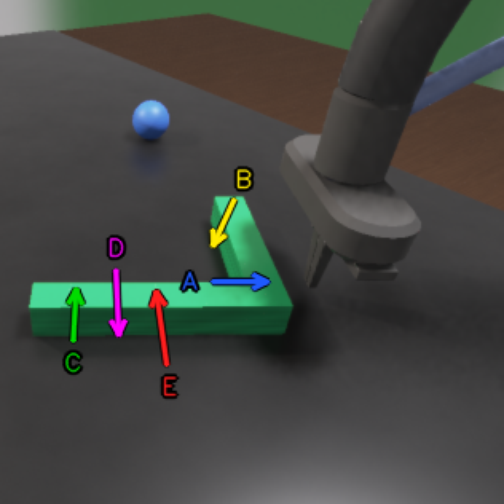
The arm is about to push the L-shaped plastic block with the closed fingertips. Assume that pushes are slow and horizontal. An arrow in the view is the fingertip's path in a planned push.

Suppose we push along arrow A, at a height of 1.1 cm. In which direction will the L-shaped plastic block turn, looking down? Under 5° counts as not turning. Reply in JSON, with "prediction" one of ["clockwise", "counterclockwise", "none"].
{"prediction": "none"}
